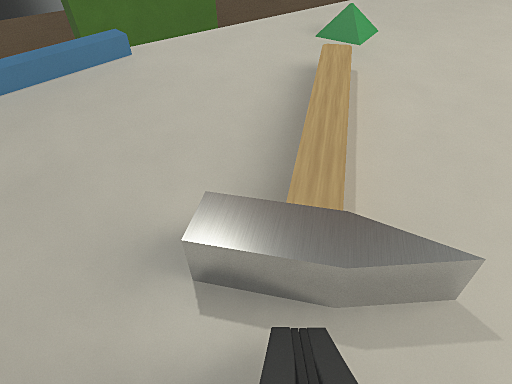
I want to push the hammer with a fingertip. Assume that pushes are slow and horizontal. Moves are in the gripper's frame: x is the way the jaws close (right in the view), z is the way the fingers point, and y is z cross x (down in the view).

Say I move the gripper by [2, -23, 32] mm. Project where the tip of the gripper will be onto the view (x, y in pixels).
[295, 245]

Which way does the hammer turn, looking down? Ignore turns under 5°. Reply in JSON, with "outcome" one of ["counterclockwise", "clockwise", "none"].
{"outcome": "none"}

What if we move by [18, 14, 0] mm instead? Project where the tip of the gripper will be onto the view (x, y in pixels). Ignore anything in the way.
[354, 383]

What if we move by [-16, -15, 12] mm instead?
[249, 282]

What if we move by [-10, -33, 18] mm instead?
[266, 228]
